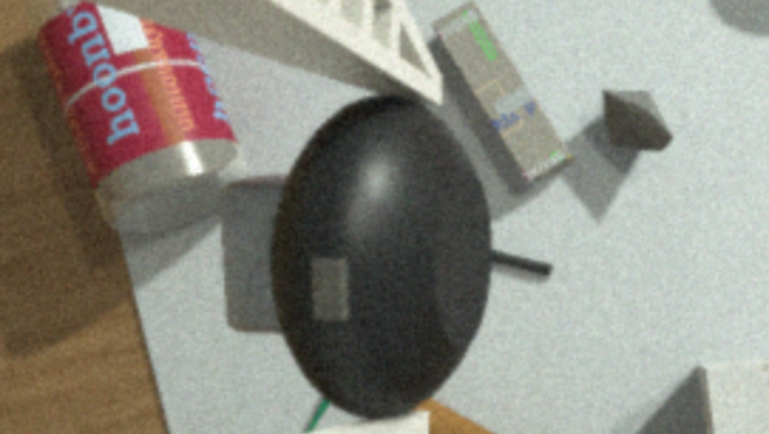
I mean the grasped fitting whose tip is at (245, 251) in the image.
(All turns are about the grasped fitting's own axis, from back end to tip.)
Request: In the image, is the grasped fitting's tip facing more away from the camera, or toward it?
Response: Away
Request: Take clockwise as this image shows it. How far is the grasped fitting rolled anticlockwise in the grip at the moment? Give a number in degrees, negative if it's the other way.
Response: 11
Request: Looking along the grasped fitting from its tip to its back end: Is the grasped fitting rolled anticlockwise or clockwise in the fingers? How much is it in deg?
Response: 11° clockwise
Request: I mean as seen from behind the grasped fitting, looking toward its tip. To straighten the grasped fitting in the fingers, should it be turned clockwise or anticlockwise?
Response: Clockwise
